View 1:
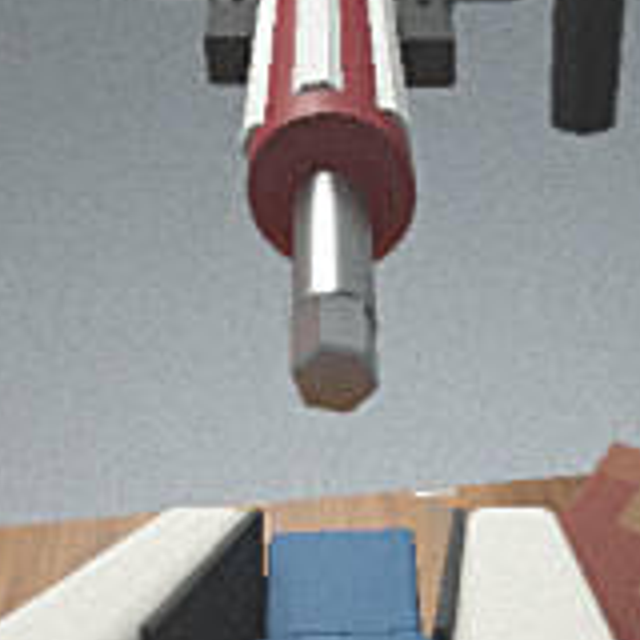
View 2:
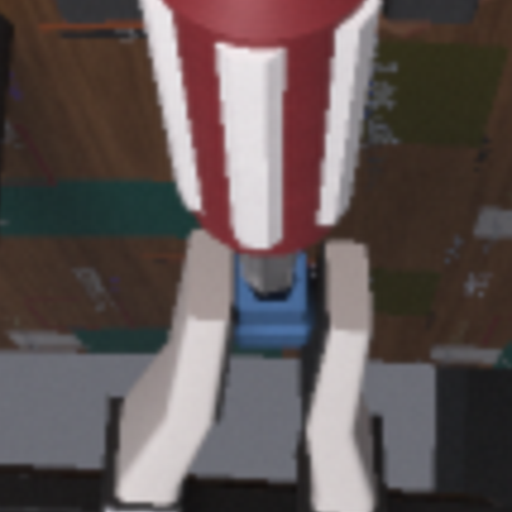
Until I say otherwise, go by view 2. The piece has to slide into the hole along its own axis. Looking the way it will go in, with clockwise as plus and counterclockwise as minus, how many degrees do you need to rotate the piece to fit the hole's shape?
+15°

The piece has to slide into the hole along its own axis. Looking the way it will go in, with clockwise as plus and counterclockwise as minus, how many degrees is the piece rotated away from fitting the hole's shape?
-15°

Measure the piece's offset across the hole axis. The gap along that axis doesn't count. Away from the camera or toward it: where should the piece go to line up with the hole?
Away from it
